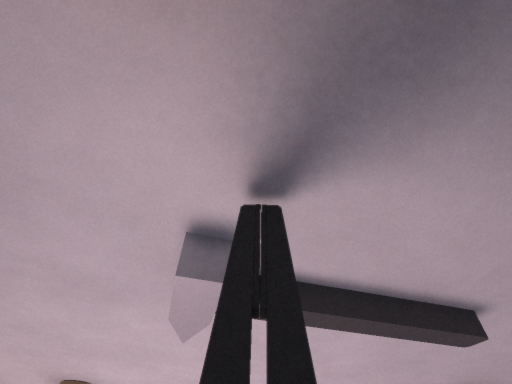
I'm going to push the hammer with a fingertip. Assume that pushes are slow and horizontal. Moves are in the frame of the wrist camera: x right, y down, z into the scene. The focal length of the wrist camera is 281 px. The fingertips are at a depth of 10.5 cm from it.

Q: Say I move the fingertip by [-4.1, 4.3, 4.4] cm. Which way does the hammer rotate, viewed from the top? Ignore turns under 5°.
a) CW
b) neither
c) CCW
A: c
